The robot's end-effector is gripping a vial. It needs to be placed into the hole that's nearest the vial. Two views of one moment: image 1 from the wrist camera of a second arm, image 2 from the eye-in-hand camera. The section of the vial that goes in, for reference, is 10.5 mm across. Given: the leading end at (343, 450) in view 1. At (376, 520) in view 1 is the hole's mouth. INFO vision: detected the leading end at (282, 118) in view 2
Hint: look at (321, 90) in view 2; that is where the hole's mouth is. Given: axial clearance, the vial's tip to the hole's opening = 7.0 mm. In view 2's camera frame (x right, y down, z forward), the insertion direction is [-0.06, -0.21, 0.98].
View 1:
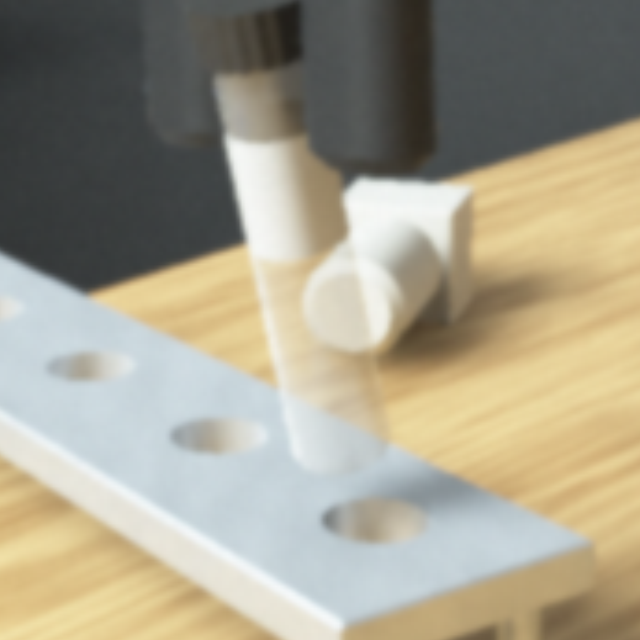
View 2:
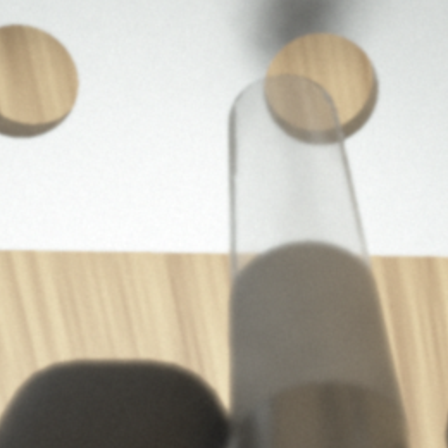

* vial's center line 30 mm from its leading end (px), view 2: (308, 338)

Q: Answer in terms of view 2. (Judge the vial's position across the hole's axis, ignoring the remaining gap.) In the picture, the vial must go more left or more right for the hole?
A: More right

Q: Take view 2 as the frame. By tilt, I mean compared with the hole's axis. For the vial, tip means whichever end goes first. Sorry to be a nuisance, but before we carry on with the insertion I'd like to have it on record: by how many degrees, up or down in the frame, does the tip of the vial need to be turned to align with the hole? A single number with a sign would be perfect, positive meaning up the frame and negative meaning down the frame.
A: -13.6°

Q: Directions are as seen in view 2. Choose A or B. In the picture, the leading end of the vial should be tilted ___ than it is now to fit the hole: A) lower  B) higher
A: A
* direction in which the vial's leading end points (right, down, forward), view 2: [-0.08, -0.43, 0.90]
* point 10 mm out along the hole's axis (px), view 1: (375, 433)
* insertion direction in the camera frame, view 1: [0.04, 0.97, 0.25]
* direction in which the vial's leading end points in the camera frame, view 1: [0.22, 0.90, 0.39]
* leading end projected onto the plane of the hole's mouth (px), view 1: (343, 510)
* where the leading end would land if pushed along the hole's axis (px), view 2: (280, 100)
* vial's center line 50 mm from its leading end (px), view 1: (256, 24)

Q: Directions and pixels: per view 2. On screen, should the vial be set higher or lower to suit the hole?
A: higher

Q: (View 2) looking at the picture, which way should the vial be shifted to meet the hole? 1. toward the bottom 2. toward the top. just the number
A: 2

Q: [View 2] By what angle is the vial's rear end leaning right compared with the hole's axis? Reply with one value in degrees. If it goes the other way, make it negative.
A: 1.4
